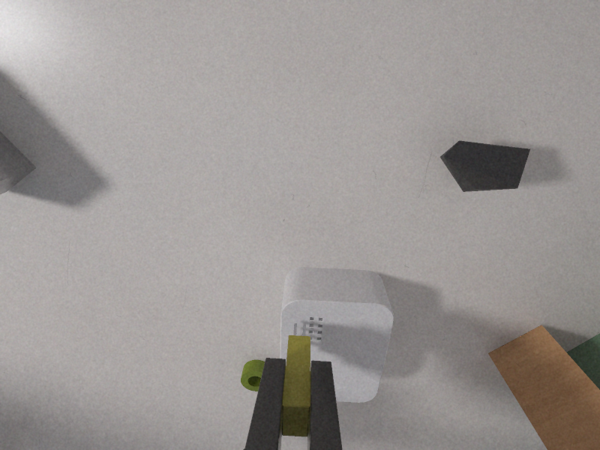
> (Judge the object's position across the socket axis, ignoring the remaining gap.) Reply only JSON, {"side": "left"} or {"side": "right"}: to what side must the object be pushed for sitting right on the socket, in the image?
{"side": "right"}
